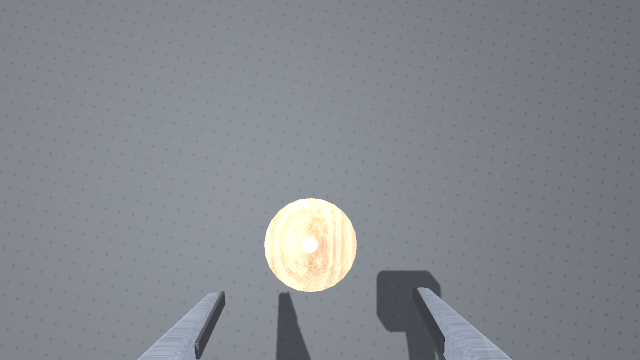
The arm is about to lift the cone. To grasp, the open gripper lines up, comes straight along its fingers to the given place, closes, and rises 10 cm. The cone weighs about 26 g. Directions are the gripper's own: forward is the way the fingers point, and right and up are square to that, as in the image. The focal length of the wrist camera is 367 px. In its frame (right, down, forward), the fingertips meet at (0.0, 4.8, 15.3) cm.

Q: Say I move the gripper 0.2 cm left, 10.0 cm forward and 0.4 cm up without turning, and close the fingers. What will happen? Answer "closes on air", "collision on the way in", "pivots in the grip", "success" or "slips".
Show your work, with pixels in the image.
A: Open fingertips: (256, 218) and (371, 216)
Their height above the table: 1.6 cm
Way in: clear.
The fingers overlap it by 0.9 cm from their tips.
They meet a corner or a slope.
That's too steep for friction to hold.
Answer: slips
